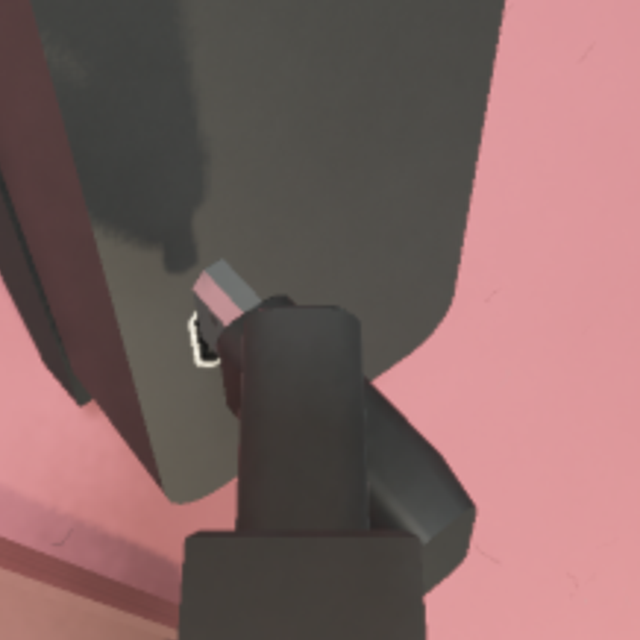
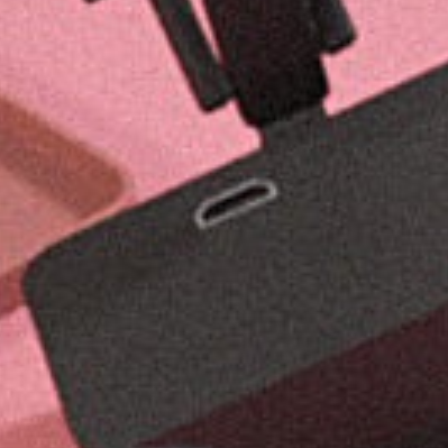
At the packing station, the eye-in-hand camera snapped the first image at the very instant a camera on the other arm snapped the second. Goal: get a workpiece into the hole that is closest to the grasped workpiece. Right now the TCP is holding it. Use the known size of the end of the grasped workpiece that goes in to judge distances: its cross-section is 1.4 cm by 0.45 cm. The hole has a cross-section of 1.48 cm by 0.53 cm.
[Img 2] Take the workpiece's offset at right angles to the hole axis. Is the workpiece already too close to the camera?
No
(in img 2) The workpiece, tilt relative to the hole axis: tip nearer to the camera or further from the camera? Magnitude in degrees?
0°
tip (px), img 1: [211, 302]
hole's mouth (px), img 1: [213, 331]
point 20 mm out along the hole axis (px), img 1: [302, 435]
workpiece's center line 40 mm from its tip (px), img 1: [434, 549]
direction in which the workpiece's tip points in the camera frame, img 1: [-0.61, -0.60, 0.52]
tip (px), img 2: [295, 139]
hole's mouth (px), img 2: [234, 201]
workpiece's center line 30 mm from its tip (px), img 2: [257, 11]
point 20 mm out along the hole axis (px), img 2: [203, 124]
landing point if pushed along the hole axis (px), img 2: [302, 160]
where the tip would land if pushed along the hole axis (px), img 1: [185, 273]
